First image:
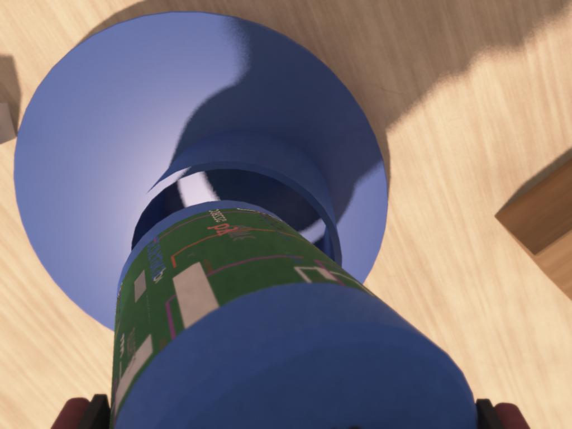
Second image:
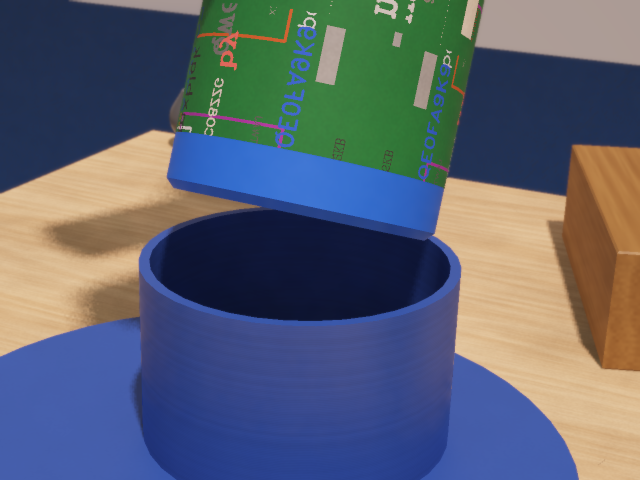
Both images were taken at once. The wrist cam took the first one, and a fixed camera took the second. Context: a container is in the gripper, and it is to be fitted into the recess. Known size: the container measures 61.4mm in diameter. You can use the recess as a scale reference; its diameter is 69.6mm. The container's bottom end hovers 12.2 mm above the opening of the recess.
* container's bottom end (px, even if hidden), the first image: (219, 292)
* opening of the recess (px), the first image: (233, 266)
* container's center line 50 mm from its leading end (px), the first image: (264, 388)
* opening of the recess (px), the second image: (300, 258)
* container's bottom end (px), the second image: (299, 214)
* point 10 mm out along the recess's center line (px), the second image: (301, 217)
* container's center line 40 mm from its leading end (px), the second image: (335, 39)
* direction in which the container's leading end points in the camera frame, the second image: [-0.21, 0.98, 0.02]
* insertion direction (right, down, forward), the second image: [-0.03, 0.93, 0.36]
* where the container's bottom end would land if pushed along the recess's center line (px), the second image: (297, 264)
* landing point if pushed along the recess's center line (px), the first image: (224, 272)

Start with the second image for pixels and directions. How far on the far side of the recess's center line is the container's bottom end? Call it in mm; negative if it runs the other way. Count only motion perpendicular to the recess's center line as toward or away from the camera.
-3.9

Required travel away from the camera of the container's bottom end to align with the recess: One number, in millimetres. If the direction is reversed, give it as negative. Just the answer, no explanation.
3.9

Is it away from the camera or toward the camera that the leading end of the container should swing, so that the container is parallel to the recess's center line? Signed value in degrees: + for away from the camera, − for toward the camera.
19

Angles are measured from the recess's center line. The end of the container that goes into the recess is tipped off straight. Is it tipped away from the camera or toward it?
toward

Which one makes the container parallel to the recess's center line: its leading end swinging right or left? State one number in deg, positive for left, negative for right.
-10

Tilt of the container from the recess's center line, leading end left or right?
left

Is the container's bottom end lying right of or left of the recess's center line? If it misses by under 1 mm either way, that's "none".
none

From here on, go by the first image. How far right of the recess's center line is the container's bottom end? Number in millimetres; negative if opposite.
-2.1

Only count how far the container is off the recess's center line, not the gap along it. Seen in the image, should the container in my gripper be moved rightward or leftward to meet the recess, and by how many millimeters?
Rightward, 2.1 mm

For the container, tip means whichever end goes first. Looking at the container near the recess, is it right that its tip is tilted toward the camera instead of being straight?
No

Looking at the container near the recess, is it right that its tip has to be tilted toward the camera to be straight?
Yes
